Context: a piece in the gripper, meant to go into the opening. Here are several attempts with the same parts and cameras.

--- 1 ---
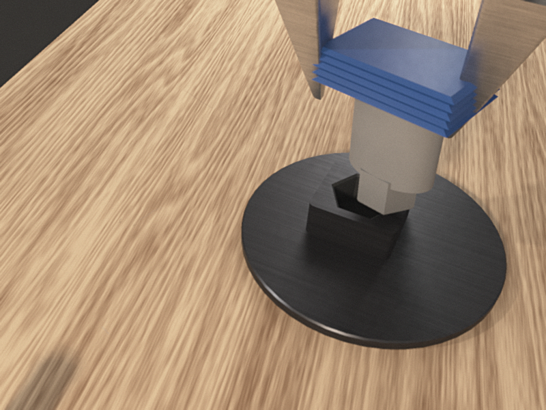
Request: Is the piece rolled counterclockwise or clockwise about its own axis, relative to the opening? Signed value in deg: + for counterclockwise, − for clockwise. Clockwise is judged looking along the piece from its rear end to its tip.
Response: -18
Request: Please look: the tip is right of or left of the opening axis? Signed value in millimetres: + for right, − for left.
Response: 9.3
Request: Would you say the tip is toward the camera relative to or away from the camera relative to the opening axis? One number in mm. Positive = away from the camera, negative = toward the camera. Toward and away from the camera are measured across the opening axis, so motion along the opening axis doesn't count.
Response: -1.3
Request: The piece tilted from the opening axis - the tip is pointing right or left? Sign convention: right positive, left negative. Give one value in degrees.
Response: 4
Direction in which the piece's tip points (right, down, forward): [0.00, 0.76, 0.65]
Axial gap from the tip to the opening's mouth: 3.9 mm

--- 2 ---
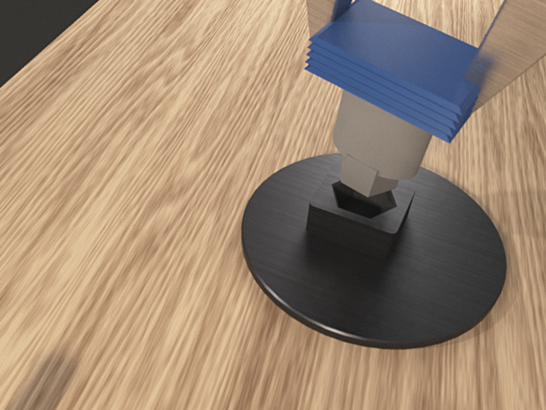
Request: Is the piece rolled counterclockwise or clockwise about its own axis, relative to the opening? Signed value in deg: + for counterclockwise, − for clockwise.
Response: -10
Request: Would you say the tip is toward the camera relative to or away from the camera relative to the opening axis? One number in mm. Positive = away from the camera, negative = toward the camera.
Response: 2.5
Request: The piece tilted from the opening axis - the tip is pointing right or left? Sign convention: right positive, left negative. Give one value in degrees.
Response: -3
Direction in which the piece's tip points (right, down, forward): [-0.09, 0.63, 0.78]
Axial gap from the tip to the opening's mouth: 9.6 mm

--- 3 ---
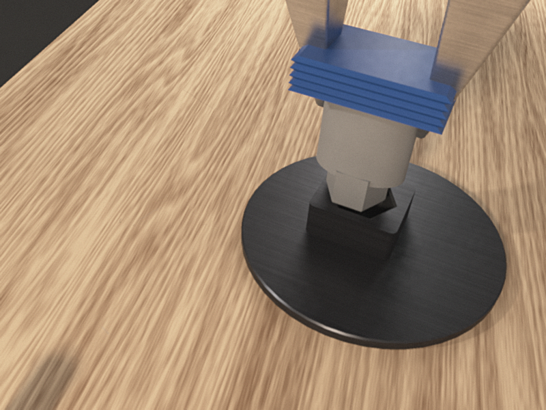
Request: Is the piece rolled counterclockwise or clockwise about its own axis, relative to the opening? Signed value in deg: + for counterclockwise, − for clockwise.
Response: 1
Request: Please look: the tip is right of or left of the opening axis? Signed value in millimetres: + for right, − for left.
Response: -4.1
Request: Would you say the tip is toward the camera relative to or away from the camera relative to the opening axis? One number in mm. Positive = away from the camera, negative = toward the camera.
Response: 0.9
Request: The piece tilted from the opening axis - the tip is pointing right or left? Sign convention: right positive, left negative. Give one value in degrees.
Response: 0
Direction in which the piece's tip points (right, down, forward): [-0.07, 0.74, 0.67]
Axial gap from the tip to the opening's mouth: 0.1 mm

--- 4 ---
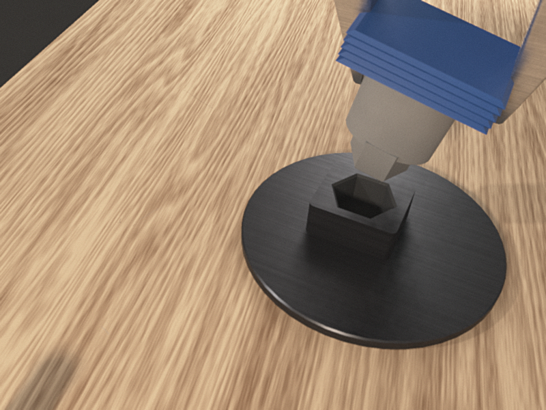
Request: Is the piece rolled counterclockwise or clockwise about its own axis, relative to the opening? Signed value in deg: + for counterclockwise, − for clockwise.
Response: 0
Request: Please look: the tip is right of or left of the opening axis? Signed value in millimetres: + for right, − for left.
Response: 2.1
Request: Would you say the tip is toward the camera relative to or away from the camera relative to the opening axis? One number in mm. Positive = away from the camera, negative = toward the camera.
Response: 11.1
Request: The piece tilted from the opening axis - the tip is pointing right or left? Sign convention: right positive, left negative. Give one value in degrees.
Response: -10
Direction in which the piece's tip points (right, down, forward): [-0.20, 0.57, 0.80]
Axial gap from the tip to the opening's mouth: 12.7 mm

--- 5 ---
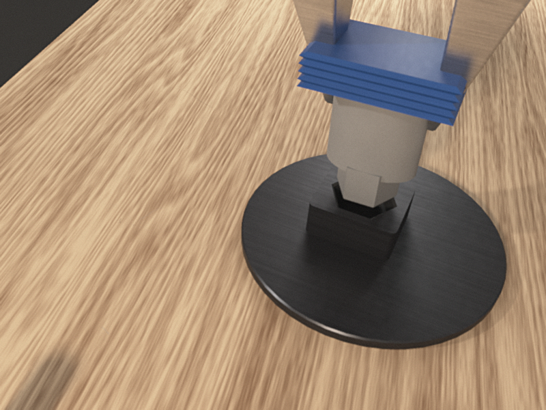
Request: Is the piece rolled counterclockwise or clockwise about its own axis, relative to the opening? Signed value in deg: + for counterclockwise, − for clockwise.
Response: 1
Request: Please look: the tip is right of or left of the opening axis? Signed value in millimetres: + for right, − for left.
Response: 0.3
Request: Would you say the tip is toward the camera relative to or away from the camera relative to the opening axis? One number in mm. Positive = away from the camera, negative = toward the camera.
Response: 2.1
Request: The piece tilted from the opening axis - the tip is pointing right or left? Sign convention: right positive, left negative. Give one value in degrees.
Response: 2
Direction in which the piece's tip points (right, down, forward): [-0.04, 0.75, 0.66]
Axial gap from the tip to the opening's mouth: 2.5 mm

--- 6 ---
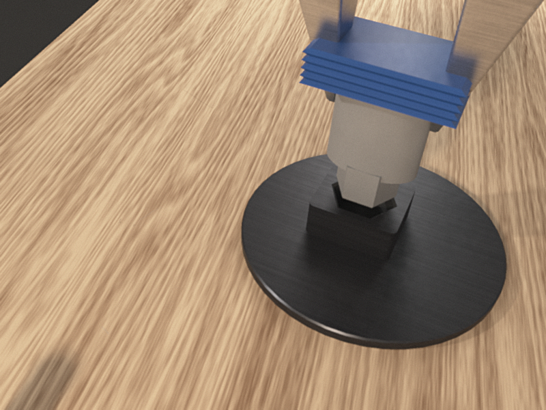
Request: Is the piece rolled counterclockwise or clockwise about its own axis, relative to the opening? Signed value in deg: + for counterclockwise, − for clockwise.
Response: 0
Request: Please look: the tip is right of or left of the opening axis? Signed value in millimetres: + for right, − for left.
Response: 0.0
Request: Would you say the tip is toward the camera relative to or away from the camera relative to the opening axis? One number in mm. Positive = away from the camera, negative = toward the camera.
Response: 0.0
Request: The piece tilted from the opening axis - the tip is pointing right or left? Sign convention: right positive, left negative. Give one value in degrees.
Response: 0
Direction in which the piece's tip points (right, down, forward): [-0.07, 0.74, 0.67]
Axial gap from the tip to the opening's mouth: 4.3 mm
